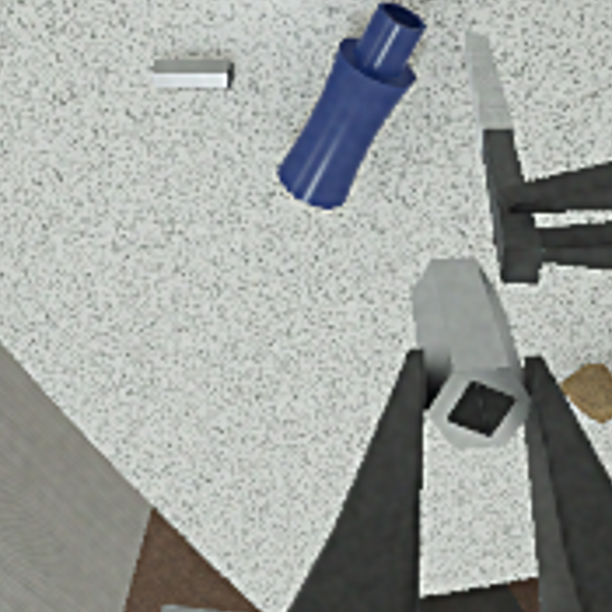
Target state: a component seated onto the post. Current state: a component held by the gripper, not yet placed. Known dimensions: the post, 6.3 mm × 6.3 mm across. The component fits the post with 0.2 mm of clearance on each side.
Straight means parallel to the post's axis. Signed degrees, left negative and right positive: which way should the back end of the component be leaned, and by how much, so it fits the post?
-5.5°
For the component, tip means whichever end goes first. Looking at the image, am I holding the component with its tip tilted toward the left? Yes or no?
Yes
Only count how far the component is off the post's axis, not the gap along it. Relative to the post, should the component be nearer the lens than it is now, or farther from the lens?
Nearer
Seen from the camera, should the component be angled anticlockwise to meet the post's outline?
Yes
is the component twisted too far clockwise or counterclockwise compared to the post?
clockwise
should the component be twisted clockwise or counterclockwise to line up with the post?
counterclockwise
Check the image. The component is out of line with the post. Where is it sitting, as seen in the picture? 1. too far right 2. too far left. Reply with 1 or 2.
2
